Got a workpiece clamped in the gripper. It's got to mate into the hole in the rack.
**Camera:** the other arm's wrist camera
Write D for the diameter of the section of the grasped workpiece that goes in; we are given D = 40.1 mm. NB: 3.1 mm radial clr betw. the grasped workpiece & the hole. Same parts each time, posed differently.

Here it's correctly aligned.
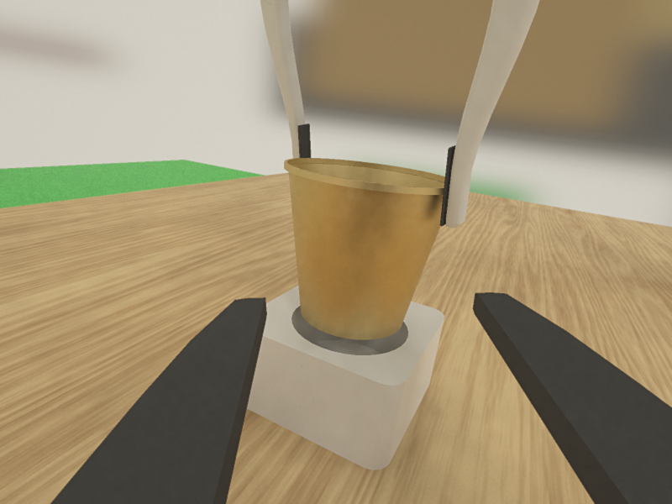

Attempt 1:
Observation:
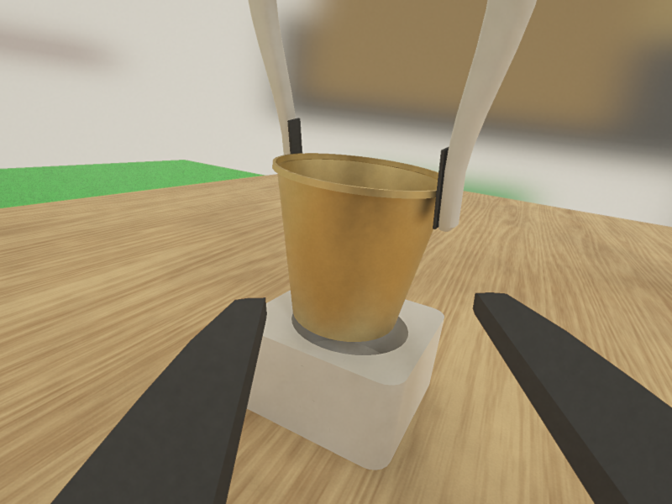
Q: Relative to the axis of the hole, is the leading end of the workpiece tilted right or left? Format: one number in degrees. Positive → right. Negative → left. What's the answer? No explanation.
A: 0.0

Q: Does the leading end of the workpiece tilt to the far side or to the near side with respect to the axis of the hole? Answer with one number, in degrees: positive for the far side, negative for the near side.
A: 3.2

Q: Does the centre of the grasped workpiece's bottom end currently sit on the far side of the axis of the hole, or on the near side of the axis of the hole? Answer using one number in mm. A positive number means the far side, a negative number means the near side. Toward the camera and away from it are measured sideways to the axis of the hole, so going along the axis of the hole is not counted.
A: -1.9

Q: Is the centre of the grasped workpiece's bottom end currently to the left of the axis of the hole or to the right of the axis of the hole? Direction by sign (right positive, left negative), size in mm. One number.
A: -2.8
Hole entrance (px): (350, 322)

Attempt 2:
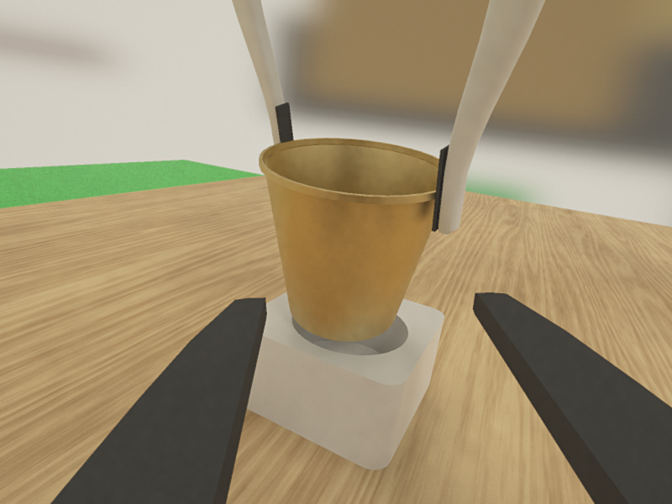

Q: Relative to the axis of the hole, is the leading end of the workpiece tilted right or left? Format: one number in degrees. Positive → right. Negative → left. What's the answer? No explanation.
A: 1.1

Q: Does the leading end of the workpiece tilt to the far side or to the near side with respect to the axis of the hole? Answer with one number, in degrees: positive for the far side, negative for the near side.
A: 10.3

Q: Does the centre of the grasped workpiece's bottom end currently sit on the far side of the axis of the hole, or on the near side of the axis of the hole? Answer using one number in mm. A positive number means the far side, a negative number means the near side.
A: -5.1

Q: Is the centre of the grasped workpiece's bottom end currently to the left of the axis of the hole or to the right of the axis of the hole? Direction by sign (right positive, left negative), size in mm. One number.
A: -3.7
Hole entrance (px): (350, 322)

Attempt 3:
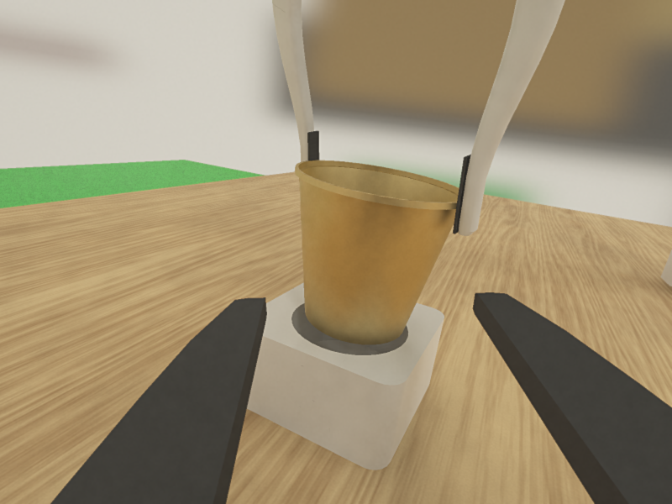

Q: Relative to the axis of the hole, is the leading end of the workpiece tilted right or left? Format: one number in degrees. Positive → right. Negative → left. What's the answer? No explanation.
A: -2.6

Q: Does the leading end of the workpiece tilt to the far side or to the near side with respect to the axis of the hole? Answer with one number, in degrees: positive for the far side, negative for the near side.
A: 2.2

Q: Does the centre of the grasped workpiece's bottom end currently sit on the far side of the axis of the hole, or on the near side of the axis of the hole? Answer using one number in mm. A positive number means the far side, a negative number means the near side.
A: 2.3

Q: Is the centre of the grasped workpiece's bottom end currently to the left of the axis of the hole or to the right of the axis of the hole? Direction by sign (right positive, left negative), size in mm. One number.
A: 1.4
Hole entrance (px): (350, 322)

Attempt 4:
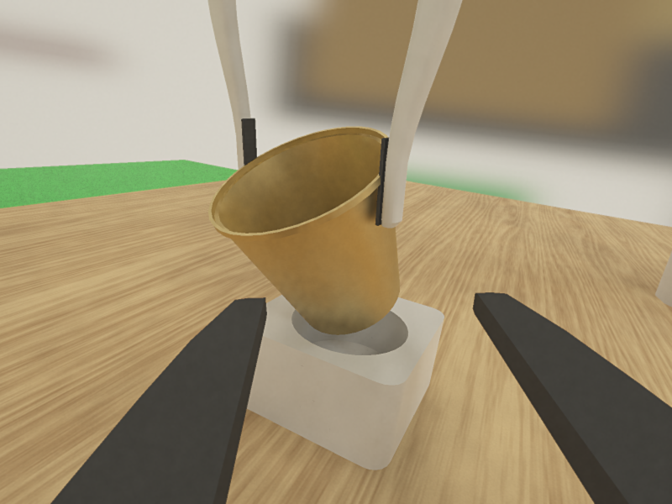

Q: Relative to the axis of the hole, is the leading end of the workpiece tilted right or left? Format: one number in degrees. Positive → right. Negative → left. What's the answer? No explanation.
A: 22.7

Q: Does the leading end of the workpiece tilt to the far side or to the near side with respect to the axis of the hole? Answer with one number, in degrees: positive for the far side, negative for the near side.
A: 23.2

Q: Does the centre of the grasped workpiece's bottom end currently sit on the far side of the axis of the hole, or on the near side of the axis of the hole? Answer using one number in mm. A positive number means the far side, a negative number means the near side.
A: 3.0

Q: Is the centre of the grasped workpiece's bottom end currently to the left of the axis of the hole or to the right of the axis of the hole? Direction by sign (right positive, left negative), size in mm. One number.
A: -1.5
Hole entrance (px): (350, 322)

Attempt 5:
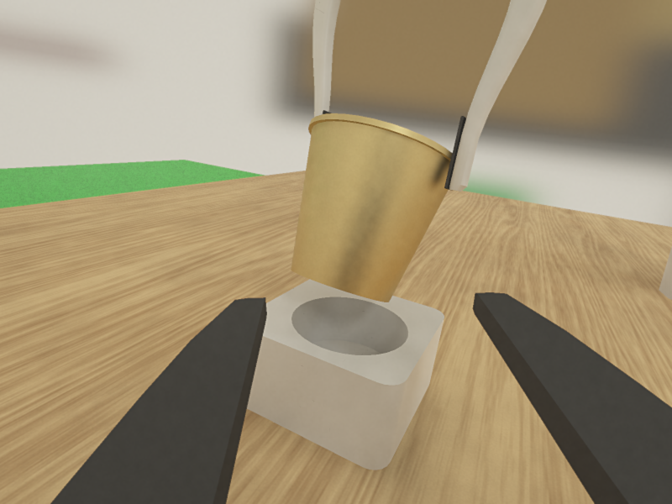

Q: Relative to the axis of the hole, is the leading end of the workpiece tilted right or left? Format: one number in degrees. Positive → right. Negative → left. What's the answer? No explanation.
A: -10.4

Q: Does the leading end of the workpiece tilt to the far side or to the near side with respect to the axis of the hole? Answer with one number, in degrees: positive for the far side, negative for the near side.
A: -18.7

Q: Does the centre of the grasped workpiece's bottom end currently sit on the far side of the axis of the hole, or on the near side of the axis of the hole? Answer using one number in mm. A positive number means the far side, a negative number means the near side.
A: 1.6

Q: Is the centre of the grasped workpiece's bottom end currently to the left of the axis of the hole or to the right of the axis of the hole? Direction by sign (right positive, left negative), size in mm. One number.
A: -5.9
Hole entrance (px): (350, 322)
